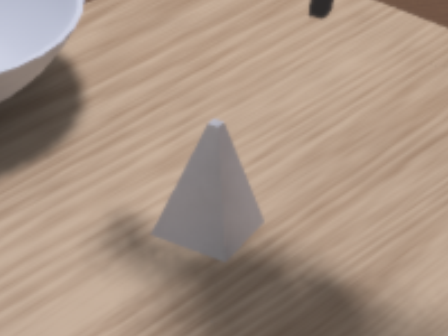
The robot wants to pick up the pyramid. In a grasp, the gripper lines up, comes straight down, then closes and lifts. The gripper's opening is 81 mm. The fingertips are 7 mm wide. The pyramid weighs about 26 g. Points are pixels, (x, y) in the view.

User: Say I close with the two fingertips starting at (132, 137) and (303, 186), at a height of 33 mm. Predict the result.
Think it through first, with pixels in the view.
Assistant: Way in: clear.
The fingers overlap it by 21 mm from their tips.
Width at the pads: 17 mm
Once gripped, the pads press on it about 15° from head-on.
Weight: about 26 g
Center of mass: (210, 198), 4 mm horizontally from the middle of where it's gripped
The pads can hold that.
Answer: It's held firmly, and lifts cleanly.
